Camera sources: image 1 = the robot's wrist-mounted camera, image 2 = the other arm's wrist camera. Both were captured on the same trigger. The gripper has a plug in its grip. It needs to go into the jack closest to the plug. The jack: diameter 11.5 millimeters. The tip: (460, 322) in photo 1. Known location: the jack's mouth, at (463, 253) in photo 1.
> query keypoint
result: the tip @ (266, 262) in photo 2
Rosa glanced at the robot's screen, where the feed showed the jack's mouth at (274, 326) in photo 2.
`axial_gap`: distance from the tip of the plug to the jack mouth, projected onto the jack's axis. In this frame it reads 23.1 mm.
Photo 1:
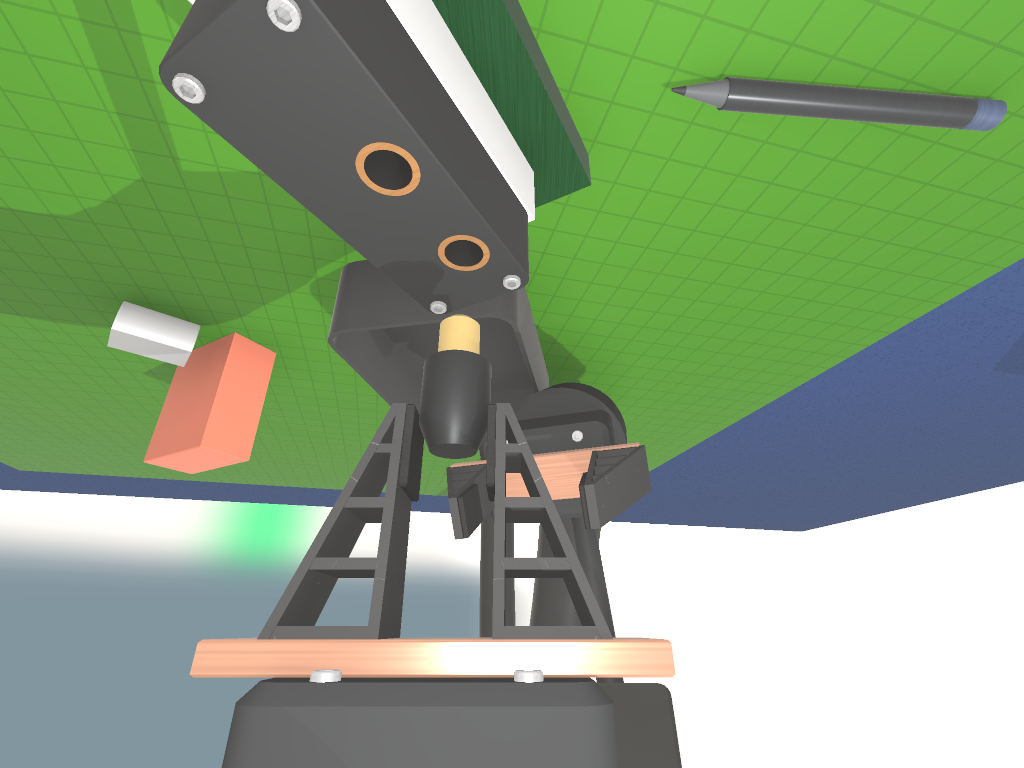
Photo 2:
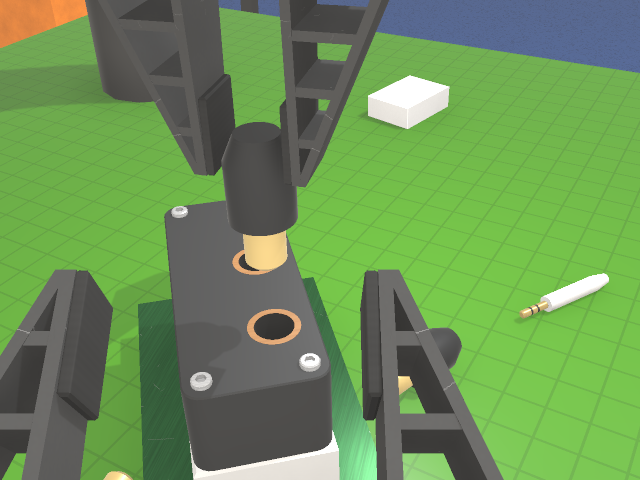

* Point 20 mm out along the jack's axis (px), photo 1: (460, 309)
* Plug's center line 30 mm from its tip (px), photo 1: (454, 423)
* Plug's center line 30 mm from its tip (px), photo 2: (258, 160)
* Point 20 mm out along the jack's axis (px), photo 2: (269, 268)
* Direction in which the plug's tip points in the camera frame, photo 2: [0.03, 0.83, 0.56]
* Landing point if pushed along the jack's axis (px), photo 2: (272, 329)
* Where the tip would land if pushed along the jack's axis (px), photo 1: (464, 257)
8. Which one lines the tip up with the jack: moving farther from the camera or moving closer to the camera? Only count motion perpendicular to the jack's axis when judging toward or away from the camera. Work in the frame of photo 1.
Closer
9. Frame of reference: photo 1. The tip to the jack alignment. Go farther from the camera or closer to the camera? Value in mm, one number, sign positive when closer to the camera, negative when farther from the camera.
1.6
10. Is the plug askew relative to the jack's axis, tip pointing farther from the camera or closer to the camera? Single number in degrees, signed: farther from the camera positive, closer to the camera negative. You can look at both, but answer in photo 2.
0
